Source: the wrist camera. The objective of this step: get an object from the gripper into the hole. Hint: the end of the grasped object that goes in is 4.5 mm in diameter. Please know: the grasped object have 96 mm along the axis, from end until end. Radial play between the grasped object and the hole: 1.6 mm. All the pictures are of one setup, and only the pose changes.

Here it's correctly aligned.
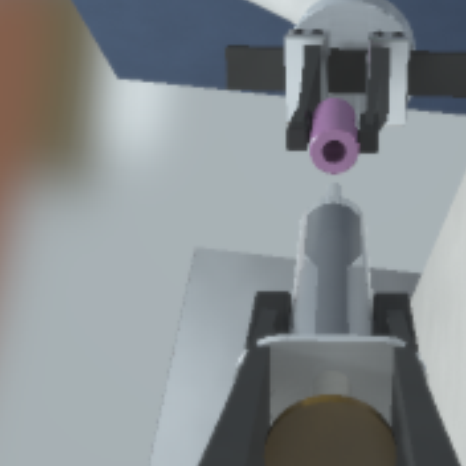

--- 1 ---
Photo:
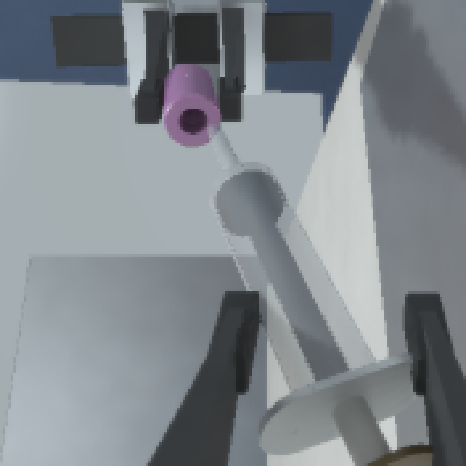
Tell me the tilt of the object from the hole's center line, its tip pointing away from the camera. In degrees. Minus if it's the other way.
-19.5
